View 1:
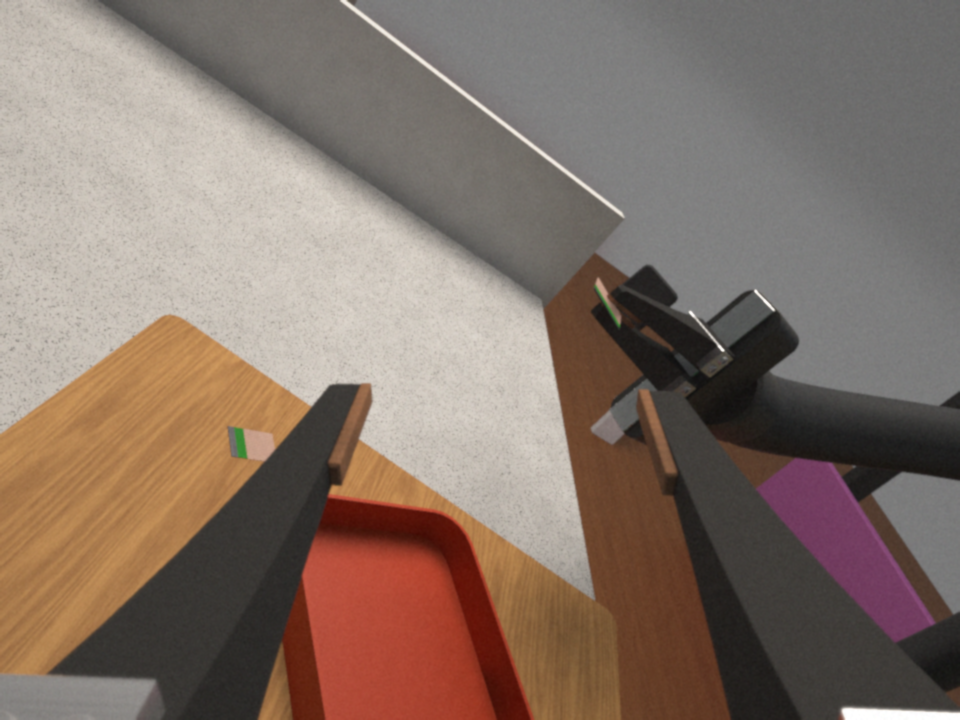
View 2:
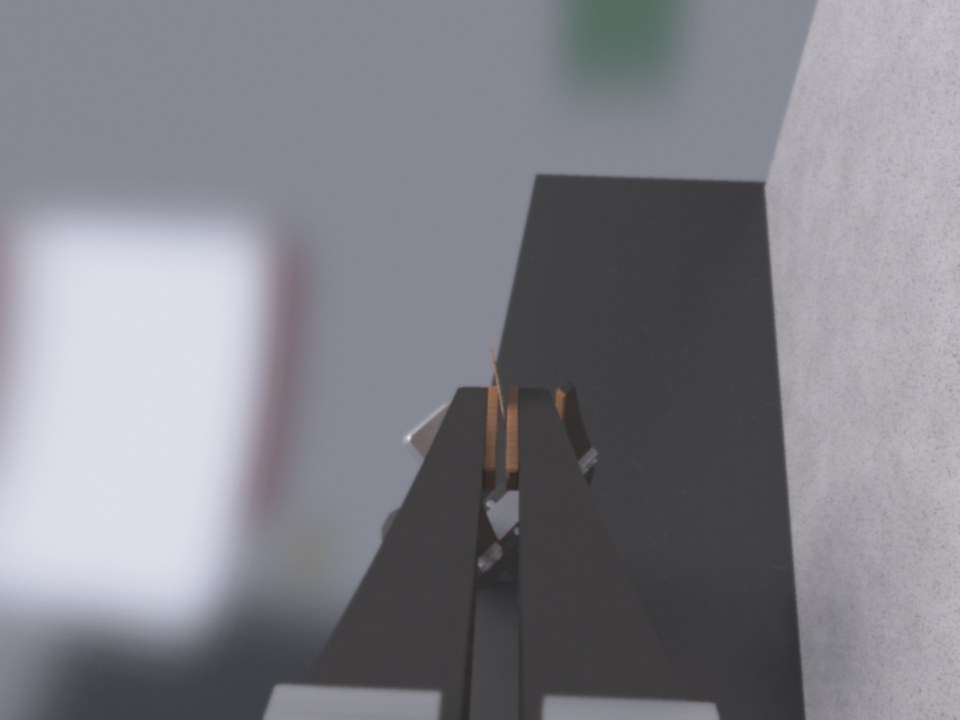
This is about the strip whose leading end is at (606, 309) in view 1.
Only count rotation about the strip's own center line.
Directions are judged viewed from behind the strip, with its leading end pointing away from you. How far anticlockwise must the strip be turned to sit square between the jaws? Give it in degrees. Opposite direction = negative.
-12
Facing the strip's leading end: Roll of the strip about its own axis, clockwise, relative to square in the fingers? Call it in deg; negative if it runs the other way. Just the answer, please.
12
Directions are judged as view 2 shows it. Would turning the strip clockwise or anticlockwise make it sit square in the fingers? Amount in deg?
clockwise, 12°
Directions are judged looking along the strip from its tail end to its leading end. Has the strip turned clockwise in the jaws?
no
